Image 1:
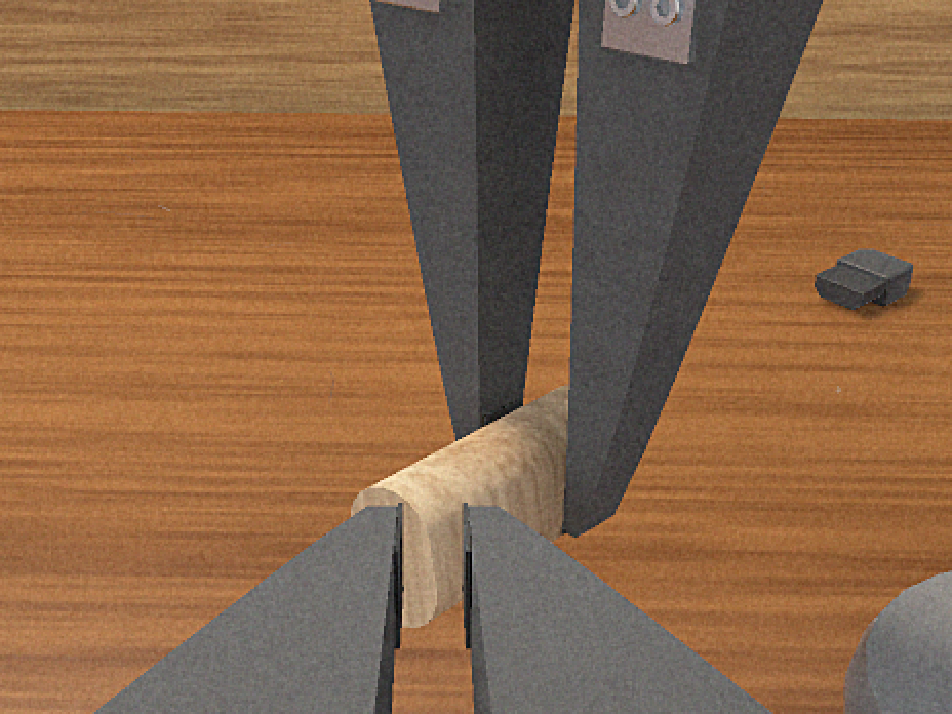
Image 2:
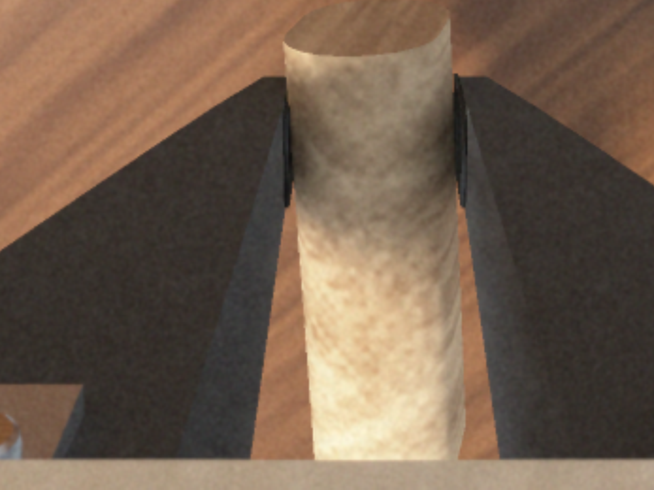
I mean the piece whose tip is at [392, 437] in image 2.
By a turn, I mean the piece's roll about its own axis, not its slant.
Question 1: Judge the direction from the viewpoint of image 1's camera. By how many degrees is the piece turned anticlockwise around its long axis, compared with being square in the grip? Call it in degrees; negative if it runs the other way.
11.5
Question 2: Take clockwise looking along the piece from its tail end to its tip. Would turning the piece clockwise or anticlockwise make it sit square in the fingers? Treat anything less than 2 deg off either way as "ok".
Anticlockwise
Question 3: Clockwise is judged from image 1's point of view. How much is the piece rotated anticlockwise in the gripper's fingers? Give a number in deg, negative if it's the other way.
11.5
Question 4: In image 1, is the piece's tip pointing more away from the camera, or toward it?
Toward
